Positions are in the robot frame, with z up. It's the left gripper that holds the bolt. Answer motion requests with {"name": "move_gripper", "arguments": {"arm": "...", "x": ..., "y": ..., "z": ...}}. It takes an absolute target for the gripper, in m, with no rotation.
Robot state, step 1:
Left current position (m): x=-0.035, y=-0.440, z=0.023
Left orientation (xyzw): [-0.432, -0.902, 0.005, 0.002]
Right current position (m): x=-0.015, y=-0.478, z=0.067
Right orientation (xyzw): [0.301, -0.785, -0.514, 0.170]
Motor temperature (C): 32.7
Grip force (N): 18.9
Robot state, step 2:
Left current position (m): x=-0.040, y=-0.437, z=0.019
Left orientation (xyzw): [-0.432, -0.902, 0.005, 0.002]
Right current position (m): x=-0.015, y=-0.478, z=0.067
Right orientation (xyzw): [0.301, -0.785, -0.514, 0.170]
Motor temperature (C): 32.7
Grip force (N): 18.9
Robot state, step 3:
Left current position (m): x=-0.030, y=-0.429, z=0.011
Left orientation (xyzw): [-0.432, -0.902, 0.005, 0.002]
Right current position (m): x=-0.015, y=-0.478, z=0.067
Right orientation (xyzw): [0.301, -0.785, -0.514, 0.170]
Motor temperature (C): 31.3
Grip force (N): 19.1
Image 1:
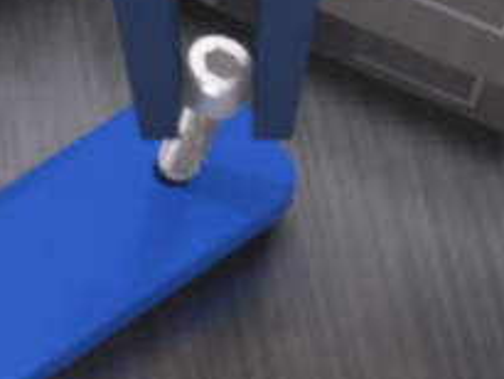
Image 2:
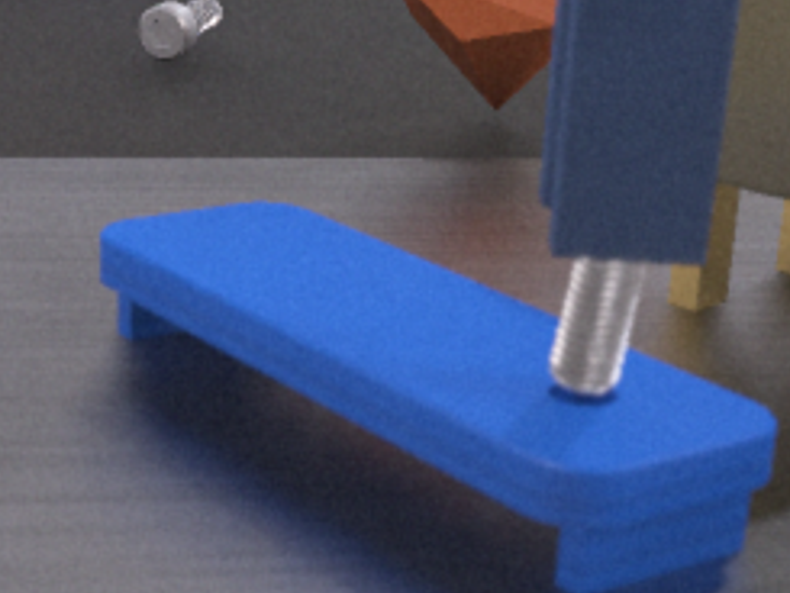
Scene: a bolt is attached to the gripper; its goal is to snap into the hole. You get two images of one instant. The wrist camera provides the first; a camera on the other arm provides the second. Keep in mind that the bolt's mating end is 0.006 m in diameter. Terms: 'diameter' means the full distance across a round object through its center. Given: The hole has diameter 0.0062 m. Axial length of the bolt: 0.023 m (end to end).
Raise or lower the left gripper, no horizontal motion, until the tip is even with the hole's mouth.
{"name": "move_gripper", "arguments": {"arm": "left", "x": -0.030, "y": -0.429, "z": 0.009}}
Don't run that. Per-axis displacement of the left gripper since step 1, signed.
x=0.005, y=0.011, z=-0.012
